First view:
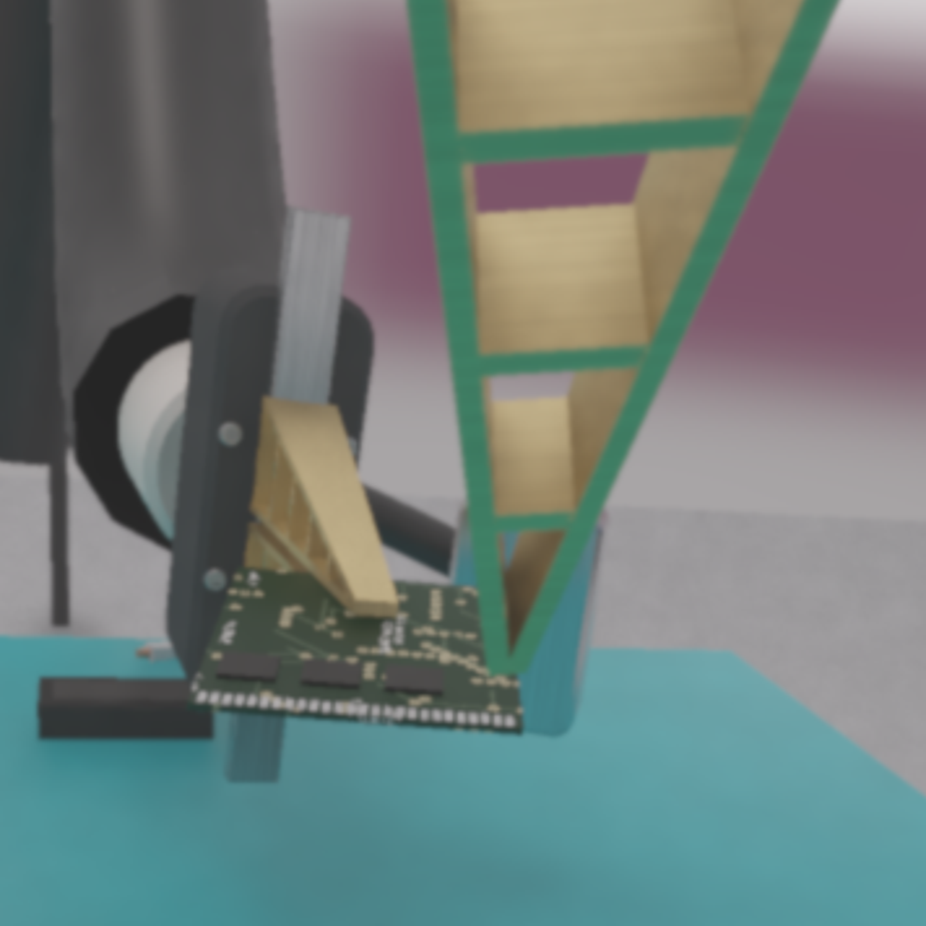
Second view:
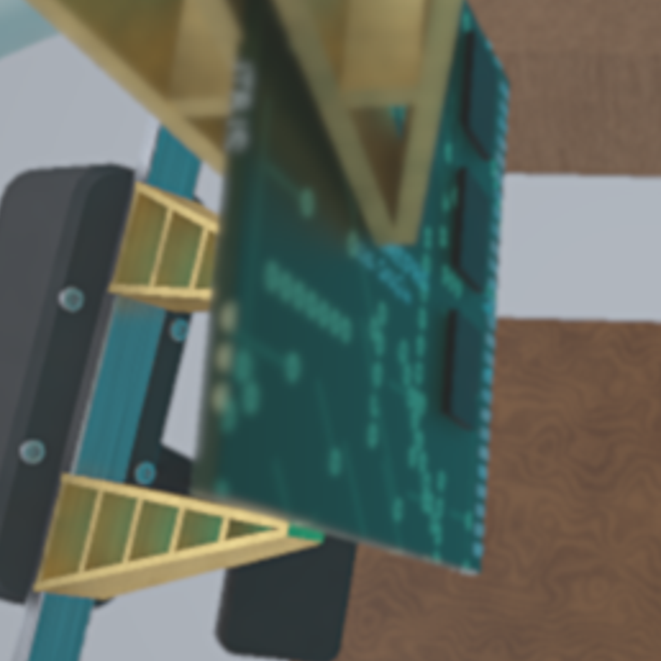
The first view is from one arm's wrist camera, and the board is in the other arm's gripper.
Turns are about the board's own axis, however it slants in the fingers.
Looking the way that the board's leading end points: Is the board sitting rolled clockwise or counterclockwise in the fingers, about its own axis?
clockwise

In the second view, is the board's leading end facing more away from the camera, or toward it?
away

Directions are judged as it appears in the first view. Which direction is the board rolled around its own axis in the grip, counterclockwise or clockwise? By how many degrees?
counterclockwise, 5 degrees

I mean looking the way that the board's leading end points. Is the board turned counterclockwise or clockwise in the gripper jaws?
clockwise
